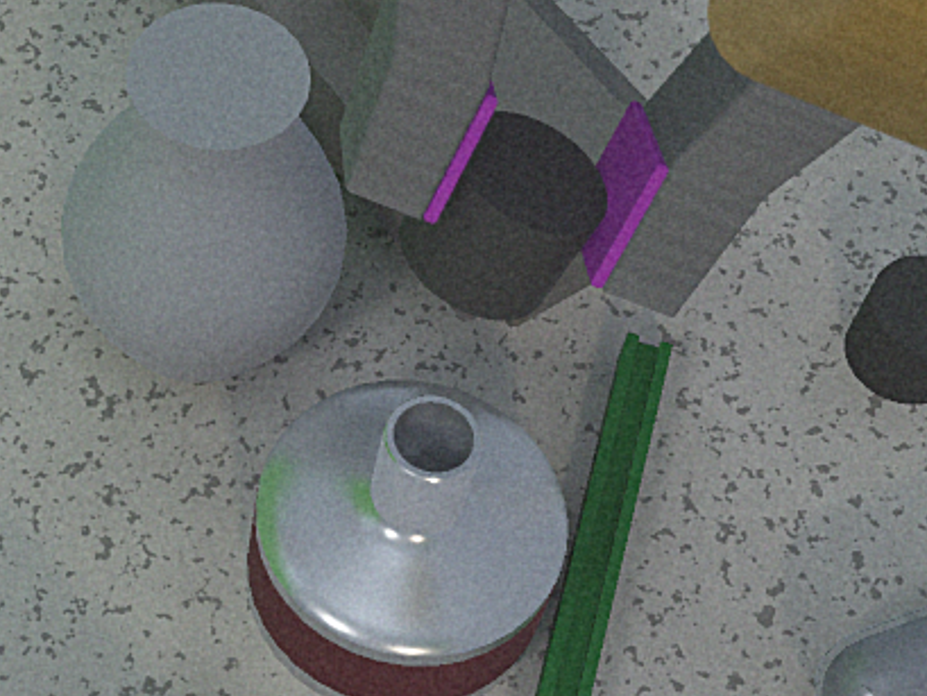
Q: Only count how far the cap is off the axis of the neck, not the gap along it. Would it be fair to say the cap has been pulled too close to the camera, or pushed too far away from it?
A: pulled
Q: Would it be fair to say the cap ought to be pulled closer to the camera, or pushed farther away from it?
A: pushed
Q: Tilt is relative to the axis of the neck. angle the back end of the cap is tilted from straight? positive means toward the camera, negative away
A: -16°
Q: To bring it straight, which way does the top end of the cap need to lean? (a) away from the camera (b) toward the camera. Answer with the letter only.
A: b
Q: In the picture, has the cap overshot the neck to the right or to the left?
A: It has overshot to the left.
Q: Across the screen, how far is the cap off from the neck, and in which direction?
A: 1.3 mm to the left
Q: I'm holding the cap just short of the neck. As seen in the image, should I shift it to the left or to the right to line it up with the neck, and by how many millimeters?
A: To the right, 1.3 mm
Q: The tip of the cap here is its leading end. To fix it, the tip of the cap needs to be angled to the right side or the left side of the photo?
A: It needs to be angled to the right side.
